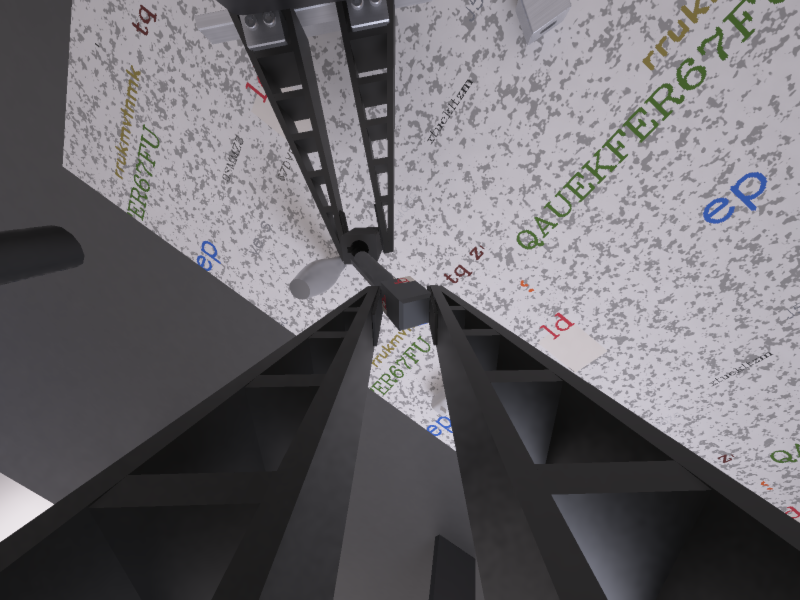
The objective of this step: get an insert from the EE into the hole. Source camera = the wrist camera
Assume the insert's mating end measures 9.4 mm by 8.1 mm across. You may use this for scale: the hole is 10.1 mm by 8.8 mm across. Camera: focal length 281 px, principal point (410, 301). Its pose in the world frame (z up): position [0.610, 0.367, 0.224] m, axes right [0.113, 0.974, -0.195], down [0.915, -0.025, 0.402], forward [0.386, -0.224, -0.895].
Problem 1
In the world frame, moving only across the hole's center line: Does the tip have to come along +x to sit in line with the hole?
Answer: no
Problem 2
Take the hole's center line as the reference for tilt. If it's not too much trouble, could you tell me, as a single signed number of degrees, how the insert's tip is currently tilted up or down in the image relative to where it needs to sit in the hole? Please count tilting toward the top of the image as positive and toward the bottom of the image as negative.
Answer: +7°
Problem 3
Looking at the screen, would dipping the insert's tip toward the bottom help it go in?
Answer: Yes
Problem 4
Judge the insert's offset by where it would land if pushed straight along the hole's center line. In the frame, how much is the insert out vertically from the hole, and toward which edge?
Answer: 4.4 mm, toward the bottom edge
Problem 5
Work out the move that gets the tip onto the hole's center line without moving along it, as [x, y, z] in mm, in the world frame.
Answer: [-4.5, -0.7, 0.0]
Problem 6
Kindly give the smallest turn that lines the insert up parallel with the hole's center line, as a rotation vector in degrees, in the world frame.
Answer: [24, -10, 3]
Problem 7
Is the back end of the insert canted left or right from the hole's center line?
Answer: right
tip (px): (362, 259)
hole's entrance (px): (359, 249)
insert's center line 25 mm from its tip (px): (381, 278)
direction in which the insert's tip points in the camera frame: [-0.45, -0.43, 0.78]
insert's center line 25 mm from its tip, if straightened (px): (353, 272)
